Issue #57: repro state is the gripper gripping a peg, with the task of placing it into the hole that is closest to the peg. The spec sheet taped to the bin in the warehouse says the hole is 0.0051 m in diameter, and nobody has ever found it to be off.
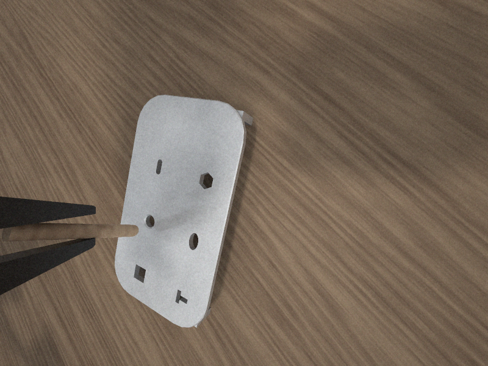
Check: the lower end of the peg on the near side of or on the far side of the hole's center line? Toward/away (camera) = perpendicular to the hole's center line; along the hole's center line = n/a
far side

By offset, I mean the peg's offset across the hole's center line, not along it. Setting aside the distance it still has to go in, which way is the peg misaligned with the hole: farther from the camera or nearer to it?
Farther
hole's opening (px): (149, 221)
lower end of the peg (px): (137, 230)
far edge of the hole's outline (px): (144, 222)
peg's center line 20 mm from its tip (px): (81, 231)
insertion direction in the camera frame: [0.39, 0.00, 0.92]
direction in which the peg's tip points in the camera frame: [0.40, 0.21, 0.89]

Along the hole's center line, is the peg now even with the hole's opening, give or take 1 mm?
no
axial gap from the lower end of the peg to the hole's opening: 4.6 mm
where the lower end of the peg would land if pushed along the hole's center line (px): (146, 228)
